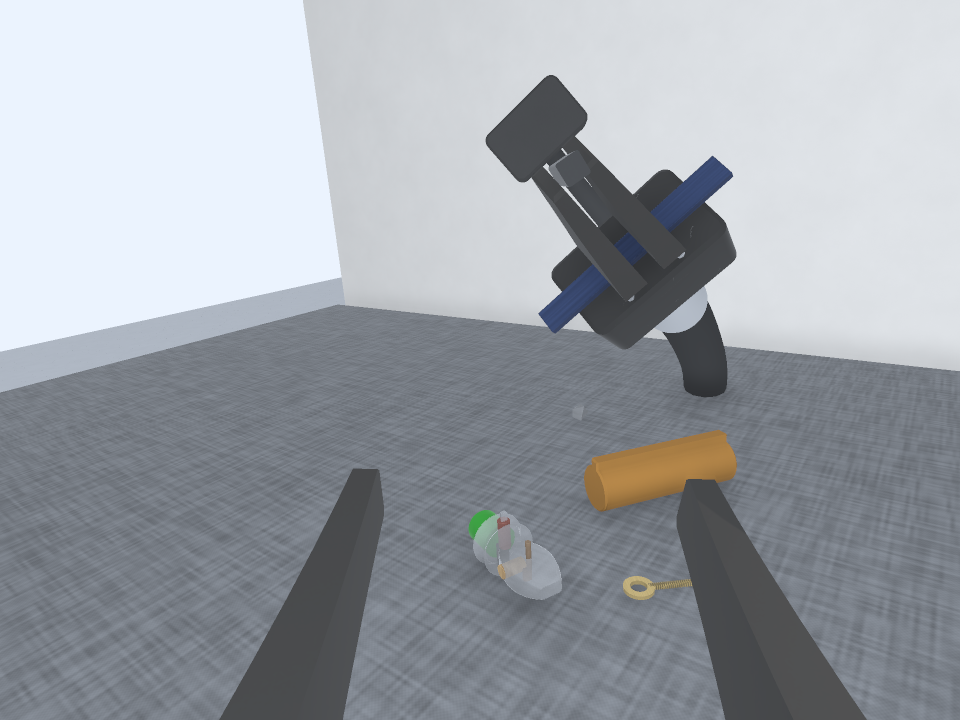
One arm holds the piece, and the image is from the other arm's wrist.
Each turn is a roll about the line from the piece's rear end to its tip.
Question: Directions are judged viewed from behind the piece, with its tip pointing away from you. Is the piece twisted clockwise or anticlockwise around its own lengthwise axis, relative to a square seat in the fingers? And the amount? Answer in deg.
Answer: anticlockwise, 10°
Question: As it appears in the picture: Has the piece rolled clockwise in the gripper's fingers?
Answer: yes
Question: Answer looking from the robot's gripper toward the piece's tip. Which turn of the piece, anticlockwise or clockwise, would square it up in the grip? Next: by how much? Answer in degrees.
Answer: clockwise, 10°
